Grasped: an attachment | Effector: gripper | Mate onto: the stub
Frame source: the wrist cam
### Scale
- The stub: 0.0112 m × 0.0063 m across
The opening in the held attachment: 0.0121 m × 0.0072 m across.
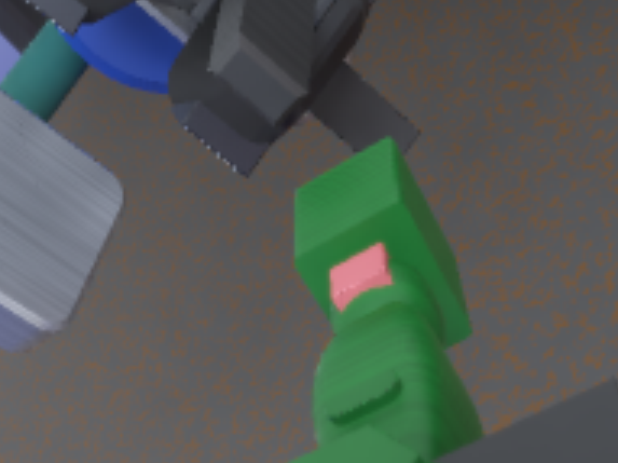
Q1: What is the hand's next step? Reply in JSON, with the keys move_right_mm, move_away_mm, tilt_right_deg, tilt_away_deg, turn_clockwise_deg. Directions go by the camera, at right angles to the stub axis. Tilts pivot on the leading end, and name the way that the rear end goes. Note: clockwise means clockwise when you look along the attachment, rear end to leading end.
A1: {"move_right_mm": -16.0, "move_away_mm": -10.7, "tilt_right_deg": -2, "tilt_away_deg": 8, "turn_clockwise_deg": -18}
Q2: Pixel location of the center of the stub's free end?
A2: (257, 86)
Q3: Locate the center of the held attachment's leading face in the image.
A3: (377, 226)
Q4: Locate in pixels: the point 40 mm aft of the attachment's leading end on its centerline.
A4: (397, 403)
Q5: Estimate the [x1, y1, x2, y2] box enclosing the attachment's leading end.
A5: [292, 133, 457, 309]
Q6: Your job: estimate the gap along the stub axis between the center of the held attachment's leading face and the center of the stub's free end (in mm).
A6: 11.9 mm
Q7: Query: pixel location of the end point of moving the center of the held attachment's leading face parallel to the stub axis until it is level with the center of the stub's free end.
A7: (376, 175)
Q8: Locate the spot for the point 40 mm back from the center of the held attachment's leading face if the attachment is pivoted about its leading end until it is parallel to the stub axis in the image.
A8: (377, 449)
